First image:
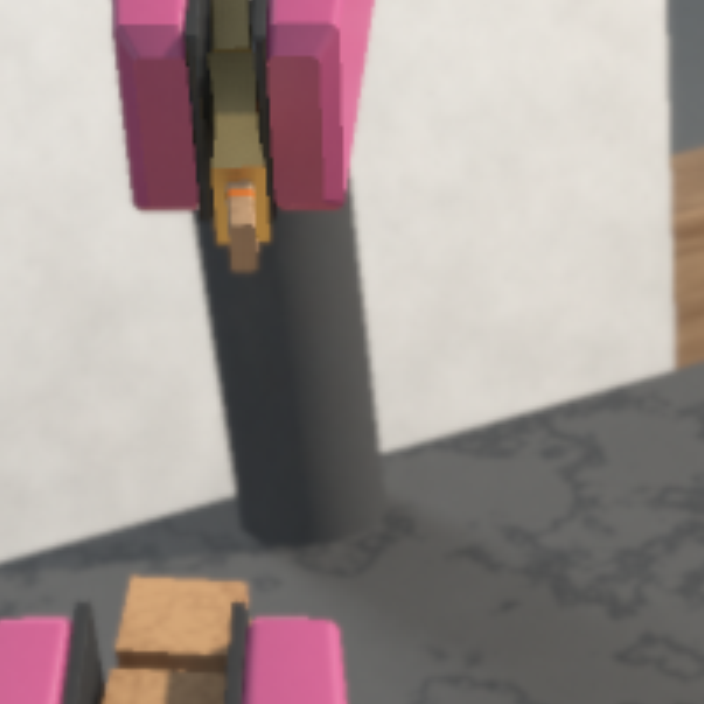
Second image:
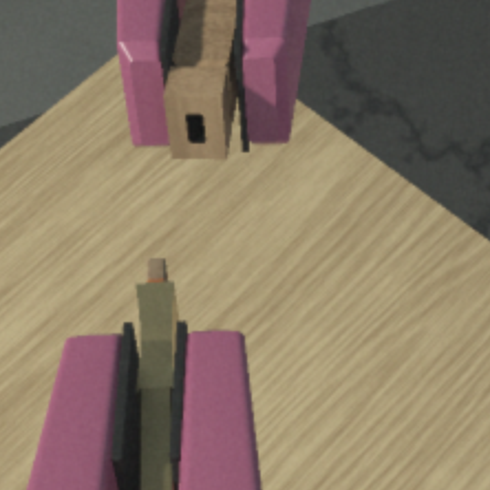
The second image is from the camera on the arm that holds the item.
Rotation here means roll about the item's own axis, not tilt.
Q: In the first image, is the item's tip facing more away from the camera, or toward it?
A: toward
